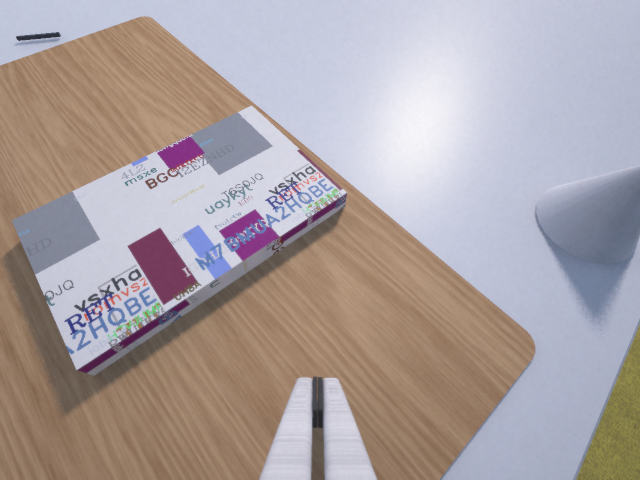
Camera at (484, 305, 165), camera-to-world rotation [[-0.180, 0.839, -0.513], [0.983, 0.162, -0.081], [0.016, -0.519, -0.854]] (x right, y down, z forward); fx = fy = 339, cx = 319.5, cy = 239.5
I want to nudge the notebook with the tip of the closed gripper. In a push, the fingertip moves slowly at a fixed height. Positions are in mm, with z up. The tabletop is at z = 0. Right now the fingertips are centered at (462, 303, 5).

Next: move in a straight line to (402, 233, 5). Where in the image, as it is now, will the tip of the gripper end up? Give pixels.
(211, 243)

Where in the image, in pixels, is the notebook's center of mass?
(189, 212)

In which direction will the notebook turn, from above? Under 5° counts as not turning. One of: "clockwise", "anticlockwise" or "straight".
straight

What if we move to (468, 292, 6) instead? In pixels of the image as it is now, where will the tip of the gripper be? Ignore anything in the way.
(290, 395)

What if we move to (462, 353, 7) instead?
(435, 407)
